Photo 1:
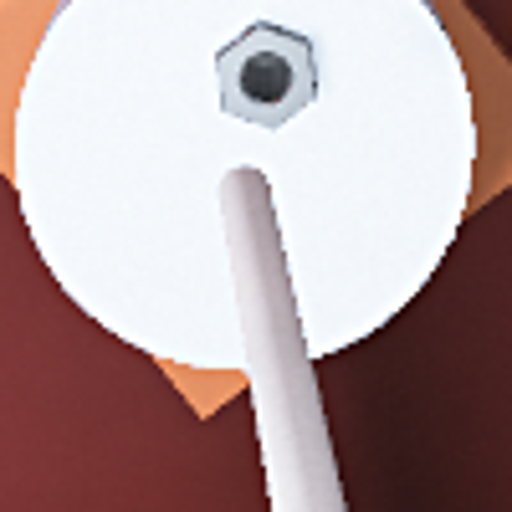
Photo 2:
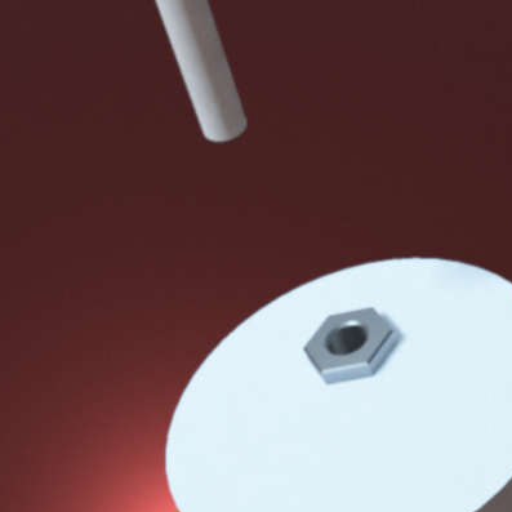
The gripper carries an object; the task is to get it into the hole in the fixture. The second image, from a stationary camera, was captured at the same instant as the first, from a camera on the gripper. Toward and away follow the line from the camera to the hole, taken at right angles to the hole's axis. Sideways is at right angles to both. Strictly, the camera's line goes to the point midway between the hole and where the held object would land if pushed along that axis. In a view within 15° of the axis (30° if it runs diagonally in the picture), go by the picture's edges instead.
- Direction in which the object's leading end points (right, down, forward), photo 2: [0.13, 0.66, 0.74]
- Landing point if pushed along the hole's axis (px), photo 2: (328, 344)
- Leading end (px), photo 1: (243, 189)
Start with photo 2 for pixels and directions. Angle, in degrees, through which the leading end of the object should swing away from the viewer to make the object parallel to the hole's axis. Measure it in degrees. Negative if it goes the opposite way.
-6
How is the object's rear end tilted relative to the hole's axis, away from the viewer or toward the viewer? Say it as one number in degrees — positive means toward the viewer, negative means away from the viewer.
6
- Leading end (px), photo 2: (225, 126)
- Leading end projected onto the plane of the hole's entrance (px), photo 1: (243, 75)
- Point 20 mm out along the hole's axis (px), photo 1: (267, 125)
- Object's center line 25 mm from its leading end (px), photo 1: (266, 301)
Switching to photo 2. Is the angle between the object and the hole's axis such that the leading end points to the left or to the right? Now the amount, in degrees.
5° left
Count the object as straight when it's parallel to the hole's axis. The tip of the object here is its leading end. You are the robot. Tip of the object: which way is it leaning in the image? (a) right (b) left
b
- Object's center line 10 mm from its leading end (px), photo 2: (205, 68)
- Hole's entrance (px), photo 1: (266, 78)
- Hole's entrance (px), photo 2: (347, 338)
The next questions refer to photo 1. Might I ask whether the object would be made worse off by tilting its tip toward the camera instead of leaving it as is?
Yes
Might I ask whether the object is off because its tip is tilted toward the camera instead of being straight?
Yes
